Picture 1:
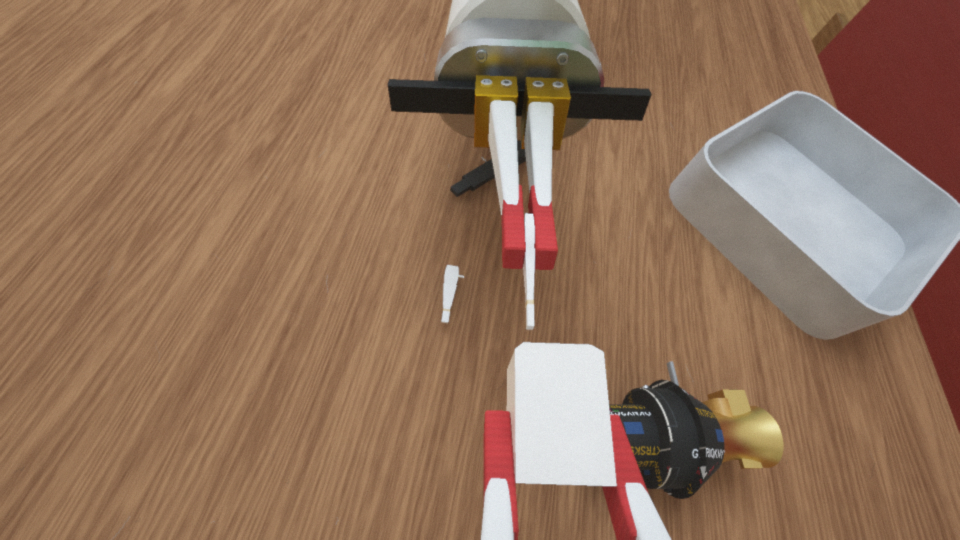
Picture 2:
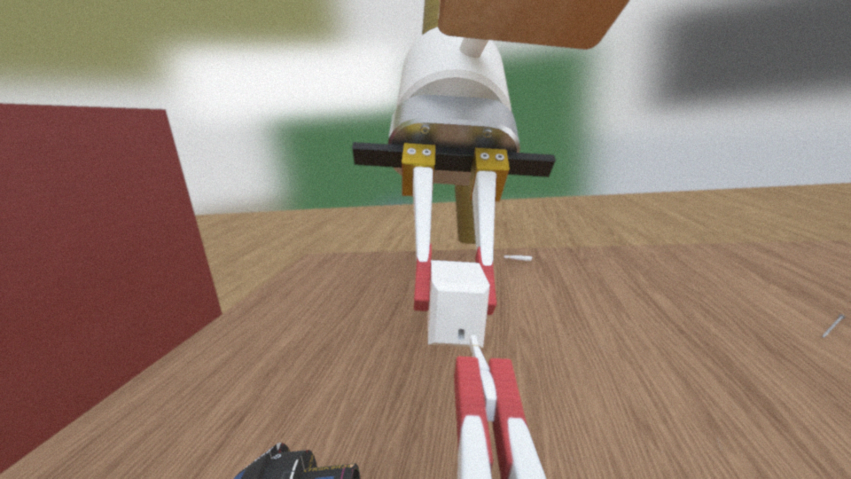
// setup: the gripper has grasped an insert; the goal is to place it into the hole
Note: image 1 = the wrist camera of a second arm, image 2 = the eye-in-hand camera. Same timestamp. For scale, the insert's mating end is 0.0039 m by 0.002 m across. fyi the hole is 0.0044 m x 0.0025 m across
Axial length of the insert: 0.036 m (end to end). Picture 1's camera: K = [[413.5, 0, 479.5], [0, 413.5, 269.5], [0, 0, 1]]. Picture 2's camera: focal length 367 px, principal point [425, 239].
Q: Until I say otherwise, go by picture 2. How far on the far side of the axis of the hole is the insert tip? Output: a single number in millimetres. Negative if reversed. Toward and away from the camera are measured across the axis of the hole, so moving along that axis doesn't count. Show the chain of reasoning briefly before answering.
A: Picture 2: tip at [472, 340], hole at [461, 334]
Picture 1: tip at [530, 327], hole at [540, 358]
Let g be the gap along the axis, d the offset away from picture 2's camera, and s the offset to the right in picture 2
s ≈ 3.5 mm
In picture 2 it looks 2.6 mm out along the axis: 0.47 g + 0.88 d - 0.02 s = 2.6
In picture 1 it looks 8.6 mm out along the axis: 0.98 g - 0.2 d + 0.1 s = 8.6
Solving: g = 8.1 mm, d = -1.3 mm
Final answer: -1.3
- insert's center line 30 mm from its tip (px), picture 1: [528, 235]
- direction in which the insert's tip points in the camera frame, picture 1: [-0.03, 0.91, -0.42]
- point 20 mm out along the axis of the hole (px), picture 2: [467, 364]
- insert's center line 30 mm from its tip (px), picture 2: [486, 395]
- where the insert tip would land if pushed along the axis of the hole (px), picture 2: [469, 329]
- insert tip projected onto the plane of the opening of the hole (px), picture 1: [530, 356]
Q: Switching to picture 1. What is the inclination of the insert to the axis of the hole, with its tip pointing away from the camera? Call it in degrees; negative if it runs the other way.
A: 0
